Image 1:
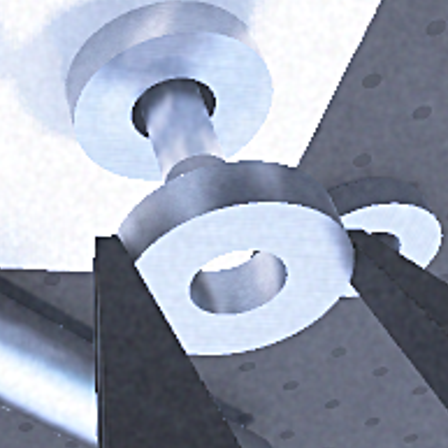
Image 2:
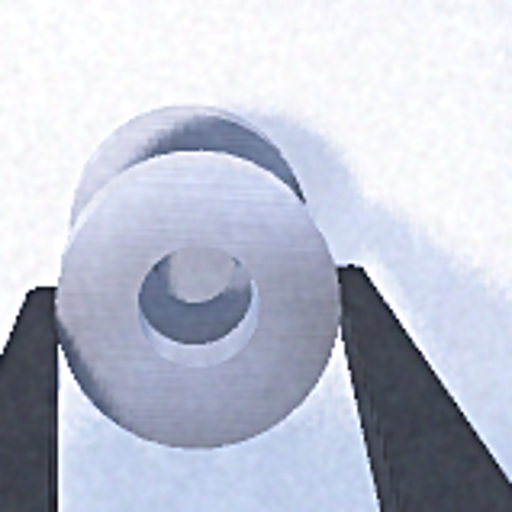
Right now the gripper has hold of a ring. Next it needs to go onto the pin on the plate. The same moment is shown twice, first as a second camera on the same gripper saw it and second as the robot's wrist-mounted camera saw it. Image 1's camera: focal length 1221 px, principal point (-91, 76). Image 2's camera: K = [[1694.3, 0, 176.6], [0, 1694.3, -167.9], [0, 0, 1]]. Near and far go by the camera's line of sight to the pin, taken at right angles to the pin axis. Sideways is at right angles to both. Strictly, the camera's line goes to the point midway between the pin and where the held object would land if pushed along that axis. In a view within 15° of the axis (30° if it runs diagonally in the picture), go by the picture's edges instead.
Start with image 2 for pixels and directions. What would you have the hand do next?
It's lined up and straight, so guide it straight on.
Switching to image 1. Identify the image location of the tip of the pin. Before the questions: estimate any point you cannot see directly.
(197, 177)
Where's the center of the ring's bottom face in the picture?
(222, 238)
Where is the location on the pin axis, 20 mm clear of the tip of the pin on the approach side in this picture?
(242, 302)
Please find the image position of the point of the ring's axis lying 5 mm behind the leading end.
(233, 270)
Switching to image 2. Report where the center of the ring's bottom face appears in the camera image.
(195, 286)
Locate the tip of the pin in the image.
(194, 263)
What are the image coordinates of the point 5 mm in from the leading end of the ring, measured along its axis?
(197, 301)
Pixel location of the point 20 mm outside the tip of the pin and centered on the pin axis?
(205, 318)
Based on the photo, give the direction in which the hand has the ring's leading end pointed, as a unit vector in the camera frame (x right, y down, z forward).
[-0.04, 0.00, 1.00]
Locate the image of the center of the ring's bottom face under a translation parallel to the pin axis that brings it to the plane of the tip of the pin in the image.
(190, 260)
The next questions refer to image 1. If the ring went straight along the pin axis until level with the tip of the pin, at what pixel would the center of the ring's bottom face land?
(200, 179)
